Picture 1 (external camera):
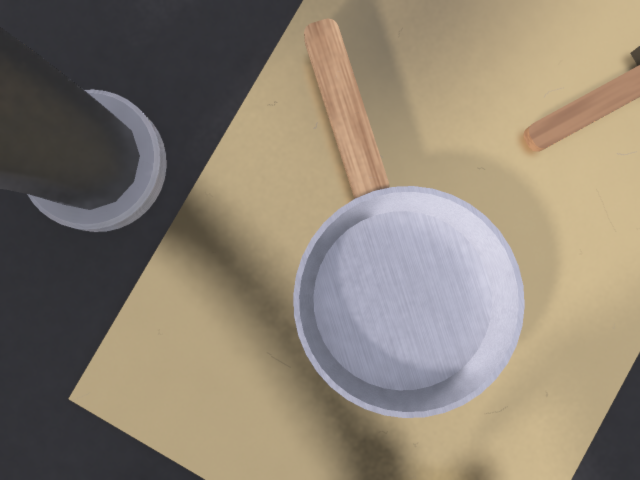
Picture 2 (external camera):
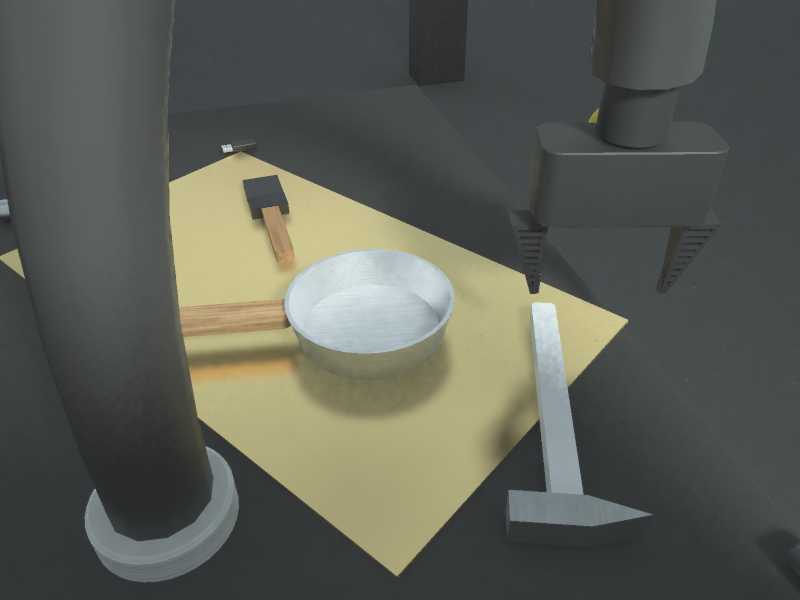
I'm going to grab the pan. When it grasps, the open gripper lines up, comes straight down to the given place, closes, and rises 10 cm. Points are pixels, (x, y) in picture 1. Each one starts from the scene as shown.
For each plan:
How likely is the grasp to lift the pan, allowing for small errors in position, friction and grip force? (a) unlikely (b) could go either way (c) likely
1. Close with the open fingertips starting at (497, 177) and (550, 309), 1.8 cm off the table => a
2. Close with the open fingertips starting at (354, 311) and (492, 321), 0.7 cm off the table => a
